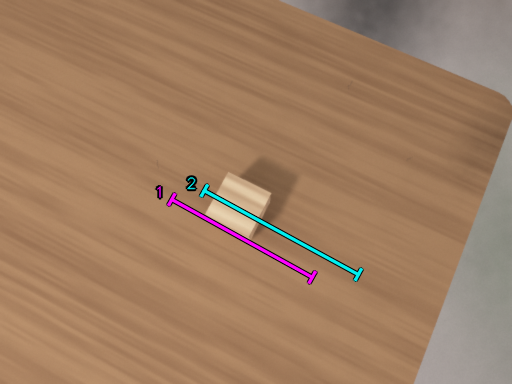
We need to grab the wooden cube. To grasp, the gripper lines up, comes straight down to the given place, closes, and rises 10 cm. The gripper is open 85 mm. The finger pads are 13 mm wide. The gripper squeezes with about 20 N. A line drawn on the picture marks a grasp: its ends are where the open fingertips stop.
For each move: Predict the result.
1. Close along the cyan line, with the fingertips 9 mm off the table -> It's held firmly, and lifts cleanly.
